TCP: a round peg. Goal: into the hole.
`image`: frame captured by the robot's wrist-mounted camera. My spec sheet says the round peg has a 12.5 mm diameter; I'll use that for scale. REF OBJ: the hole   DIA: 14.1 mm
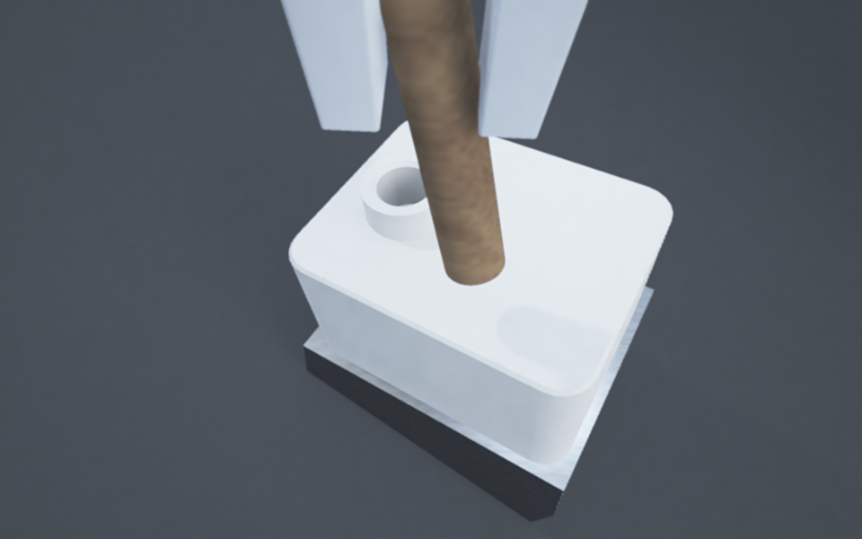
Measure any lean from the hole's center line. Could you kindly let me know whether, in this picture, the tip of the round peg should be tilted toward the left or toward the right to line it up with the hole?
The tip should be tilted toward the left.
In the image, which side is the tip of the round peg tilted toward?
Right
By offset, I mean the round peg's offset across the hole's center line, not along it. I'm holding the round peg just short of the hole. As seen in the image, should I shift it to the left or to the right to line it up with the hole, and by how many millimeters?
To the left, 14 mm
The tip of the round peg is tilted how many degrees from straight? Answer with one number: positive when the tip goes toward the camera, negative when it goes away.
+9°
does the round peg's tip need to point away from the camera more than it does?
yes
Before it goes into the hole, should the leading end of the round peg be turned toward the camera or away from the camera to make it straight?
away
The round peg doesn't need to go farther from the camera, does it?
Yes, it does.
